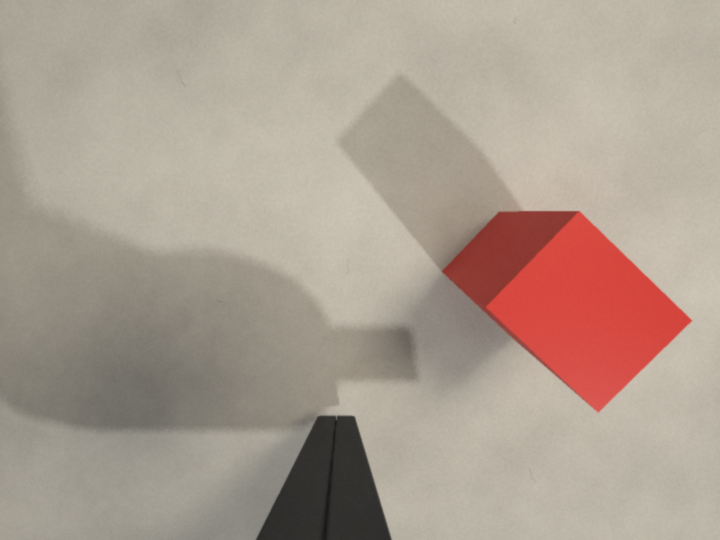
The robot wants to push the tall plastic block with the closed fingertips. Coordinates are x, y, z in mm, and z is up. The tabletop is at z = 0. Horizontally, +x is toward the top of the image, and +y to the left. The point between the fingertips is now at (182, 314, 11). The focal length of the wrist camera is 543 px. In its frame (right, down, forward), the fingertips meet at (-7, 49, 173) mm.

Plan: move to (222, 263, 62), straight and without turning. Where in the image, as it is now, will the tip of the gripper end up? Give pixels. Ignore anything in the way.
(556, 333)

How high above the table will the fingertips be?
62 mm

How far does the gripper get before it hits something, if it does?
About 68 mm
